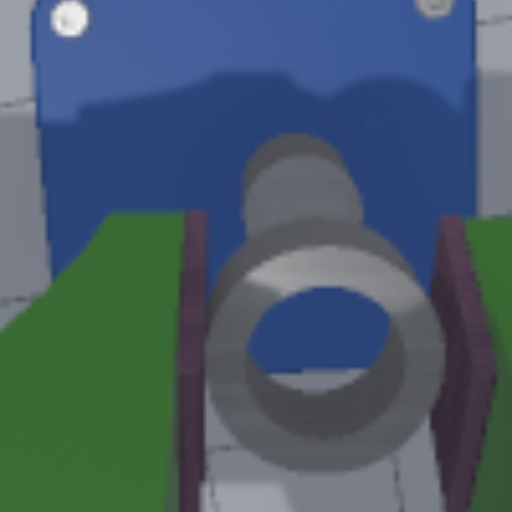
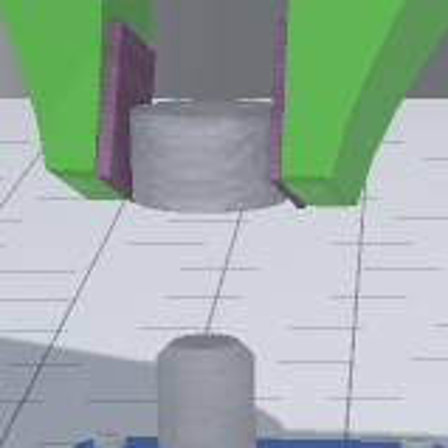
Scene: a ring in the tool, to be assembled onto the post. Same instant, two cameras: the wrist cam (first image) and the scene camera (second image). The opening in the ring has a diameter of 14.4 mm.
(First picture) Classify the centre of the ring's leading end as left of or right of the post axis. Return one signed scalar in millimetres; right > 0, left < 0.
0.1
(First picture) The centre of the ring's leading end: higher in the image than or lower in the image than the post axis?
Lower
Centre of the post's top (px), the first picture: [304, 217]
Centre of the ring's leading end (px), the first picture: [316, 322]
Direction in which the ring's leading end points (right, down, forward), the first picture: [-0.02, -0.29, 0.96]
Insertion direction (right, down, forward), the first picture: [-0.02, -0.29, 0.96]
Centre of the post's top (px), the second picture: [204, 341]
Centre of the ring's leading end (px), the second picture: [211, 199]
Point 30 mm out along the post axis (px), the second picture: [199, 124]
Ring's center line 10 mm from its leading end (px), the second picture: [209, 127]
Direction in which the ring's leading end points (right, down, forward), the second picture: [-0.01, 0.97, 0.23]
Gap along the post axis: 18.7 mm
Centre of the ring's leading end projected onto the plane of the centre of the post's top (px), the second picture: [214, 331]
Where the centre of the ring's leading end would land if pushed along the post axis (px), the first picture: [304, 272]
